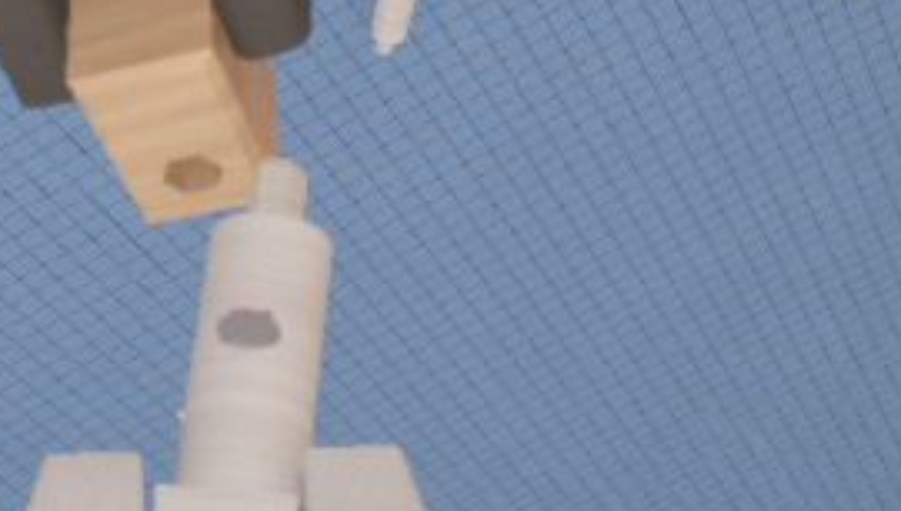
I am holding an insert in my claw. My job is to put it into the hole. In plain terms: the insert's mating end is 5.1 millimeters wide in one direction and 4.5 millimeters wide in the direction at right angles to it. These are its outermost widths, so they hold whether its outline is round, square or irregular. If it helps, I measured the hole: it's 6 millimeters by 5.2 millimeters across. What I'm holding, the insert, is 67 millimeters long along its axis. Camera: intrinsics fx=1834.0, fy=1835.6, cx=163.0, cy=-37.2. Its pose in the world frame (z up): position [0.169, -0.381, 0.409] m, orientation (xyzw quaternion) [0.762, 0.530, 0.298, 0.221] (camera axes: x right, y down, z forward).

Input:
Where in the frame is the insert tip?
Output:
[280, 169]

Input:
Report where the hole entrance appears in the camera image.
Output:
[192, 175]

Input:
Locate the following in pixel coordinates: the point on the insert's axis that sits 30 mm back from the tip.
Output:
[239, 488]

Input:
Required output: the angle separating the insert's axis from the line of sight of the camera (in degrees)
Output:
59.0 degrees

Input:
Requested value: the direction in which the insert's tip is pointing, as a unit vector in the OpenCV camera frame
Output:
[0.15, -0.79, 0.60]

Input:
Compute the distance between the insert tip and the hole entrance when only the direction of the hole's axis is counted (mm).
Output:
2.3 mm

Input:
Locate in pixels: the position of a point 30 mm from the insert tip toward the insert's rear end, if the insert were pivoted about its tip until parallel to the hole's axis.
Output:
[299, 469]

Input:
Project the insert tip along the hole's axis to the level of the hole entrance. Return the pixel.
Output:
[279, 149]

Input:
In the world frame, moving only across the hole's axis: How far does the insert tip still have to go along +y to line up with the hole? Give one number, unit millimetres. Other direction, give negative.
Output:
-8.3

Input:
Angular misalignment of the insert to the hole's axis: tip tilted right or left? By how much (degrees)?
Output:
Right, 9.2 degrees

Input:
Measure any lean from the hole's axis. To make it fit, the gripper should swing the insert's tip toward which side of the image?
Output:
Left

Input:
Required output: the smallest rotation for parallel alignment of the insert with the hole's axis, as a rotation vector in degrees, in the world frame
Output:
[-11, -5, -1]

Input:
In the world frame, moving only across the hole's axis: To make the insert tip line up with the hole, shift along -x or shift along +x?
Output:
+x

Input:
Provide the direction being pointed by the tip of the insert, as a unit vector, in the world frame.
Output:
[-0.08, 0.39, -0.92]

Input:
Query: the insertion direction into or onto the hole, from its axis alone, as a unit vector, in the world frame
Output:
[0.01, 0.22, -0.98]

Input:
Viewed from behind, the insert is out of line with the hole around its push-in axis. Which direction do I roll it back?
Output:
Counterclockwise

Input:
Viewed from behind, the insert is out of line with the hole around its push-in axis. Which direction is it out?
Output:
Clockwise

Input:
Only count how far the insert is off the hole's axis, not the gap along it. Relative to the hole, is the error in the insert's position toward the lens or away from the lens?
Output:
Toward the lens

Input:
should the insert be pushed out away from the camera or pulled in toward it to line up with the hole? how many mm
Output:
pushed out away from the camera, 3.2 mm

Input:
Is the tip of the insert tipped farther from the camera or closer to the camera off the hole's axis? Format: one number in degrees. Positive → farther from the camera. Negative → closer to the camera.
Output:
-7.4

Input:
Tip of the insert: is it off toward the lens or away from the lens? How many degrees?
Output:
Toward the lens, 7.4°
